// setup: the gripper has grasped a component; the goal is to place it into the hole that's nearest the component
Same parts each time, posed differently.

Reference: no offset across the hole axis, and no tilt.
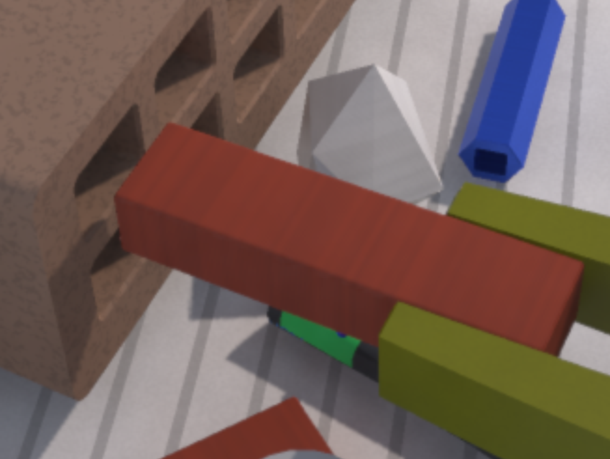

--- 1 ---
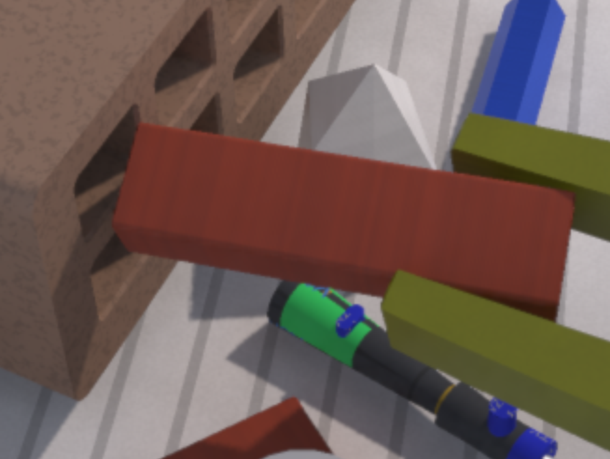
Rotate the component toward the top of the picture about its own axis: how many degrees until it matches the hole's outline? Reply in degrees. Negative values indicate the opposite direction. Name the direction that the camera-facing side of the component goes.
22
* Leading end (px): (132, 187)
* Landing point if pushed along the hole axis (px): (112, 179)

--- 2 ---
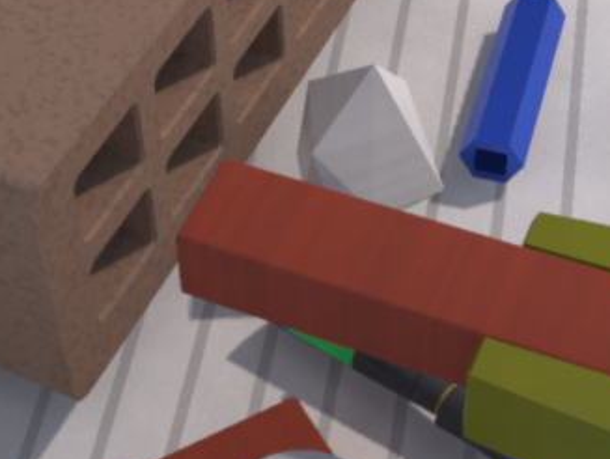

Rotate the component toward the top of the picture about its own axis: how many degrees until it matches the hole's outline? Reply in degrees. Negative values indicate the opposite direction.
-2
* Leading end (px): (202, 224)
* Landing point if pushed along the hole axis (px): (94, 185)

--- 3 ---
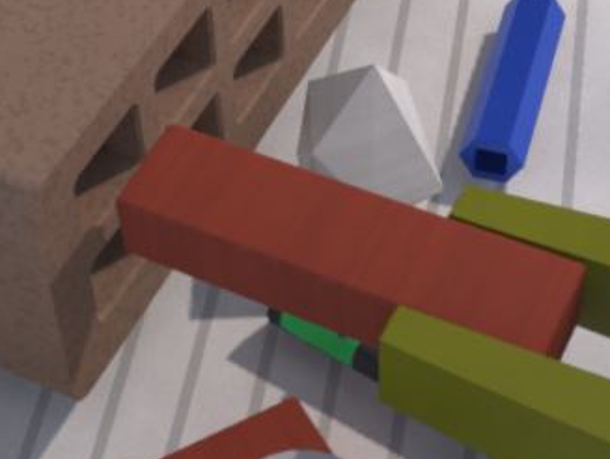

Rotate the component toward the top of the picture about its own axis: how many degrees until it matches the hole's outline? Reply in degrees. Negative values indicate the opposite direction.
3
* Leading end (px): (147, 186)
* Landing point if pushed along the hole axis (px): (111, 173)

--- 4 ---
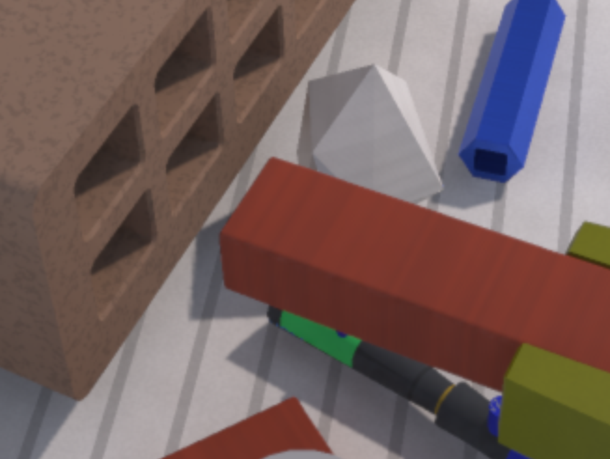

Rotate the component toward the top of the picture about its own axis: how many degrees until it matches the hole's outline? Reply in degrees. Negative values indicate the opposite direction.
0
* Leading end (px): (247, 221)
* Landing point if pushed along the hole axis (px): (111, 172)

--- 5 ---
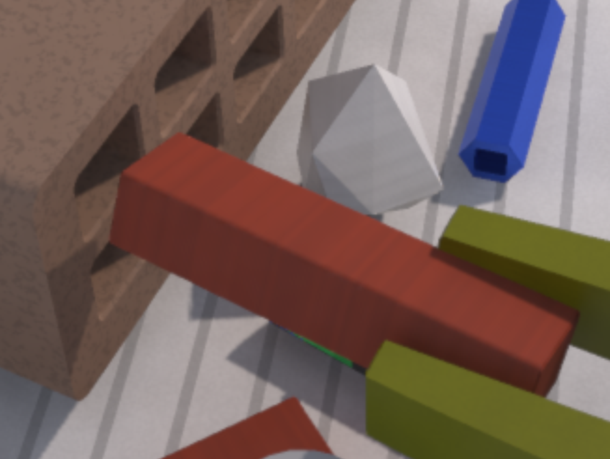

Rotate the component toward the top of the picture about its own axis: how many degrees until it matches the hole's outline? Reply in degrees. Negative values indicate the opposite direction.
-21
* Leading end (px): (143, 186)
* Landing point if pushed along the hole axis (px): (104, 172)

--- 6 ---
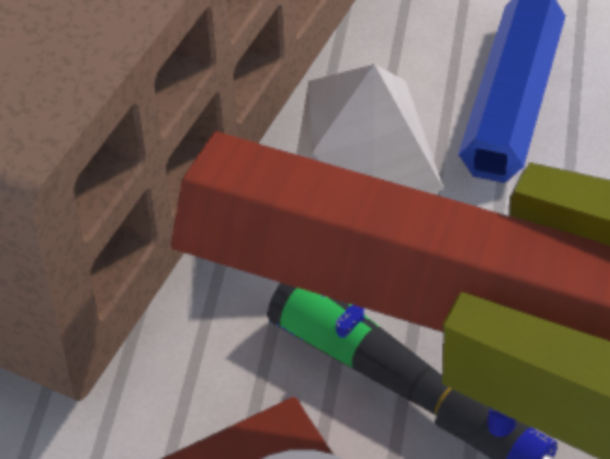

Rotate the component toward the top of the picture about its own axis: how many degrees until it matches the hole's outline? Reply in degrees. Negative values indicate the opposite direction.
-21
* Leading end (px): (192, 188)
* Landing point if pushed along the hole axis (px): (123, 163)

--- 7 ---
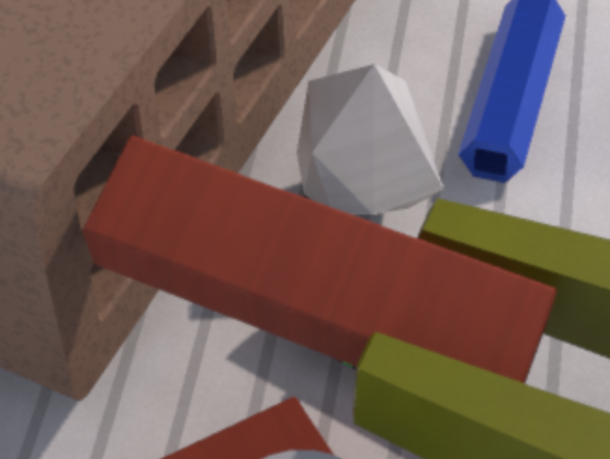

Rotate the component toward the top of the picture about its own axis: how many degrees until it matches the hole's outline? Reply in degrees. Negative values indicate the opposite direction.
14
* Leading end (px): (112, 199)
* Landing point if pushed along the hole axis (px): (91, 192)
